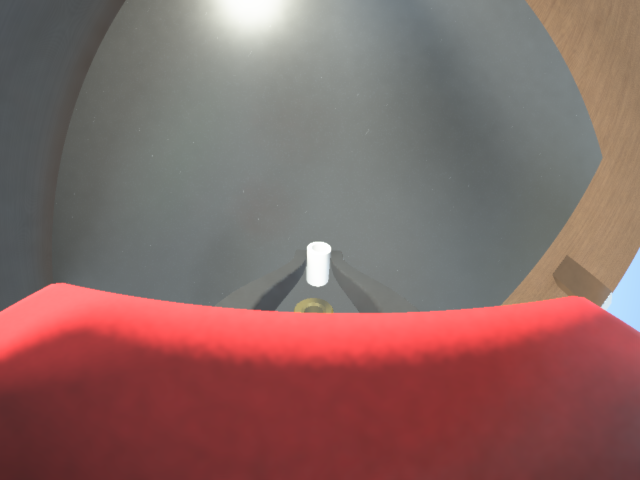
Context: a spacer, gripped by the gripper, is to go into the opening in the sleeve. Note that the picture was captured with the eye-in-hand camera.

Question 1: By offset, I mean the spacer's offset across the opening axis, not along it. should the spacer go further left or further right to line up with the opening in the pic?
further left

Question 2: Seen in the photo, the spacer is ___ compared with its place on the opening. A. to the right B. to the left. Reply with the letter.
A

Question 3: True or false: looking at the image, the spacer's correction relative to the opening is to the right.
False
